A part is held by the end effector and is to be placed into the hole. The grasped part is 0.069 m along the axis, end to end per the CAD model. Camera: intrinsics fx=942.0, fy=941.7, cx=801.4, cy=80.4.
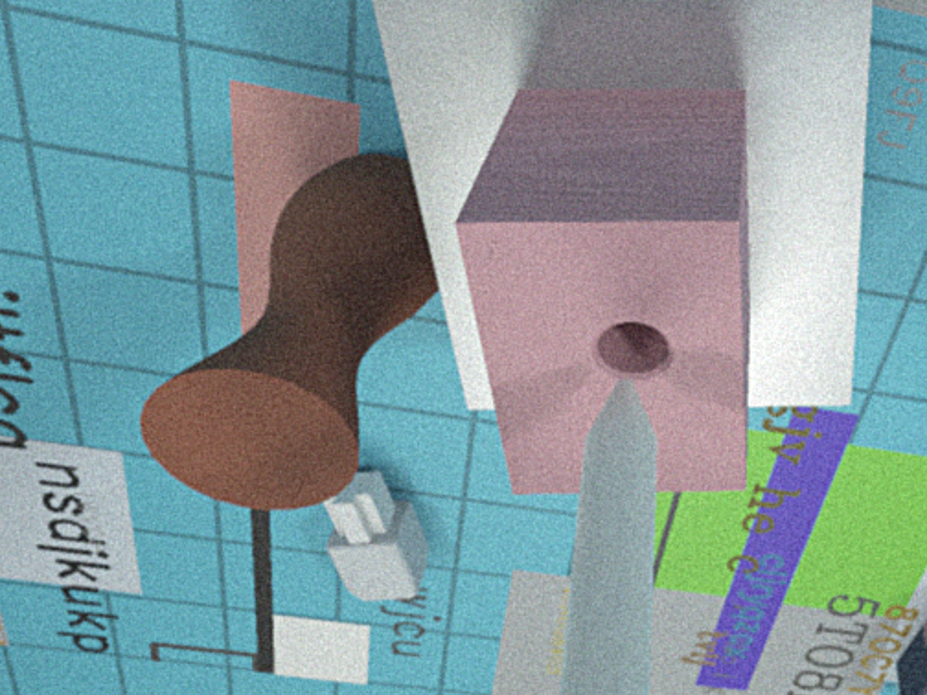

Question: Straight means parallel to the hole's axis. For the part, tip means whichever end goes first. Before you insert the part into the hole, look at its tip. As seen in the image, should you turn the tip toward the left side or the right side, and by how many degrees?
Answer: The right side, 6 degrees
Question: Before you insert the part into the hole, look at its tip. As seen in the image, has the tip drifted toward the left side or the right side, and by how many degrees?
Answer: The left side, 6 degrees
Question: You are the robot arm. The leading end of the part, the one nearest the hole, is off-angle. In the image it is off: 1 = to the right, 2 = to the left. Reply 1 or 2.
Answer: 2
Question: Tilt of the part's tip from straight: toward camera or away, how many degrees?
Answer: Toward, 11°
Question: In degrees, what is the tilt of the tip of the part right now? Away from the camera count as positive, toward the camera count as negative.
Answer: -11°
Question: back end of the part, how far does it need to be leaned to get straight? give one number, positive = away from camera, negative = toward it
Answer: -11°
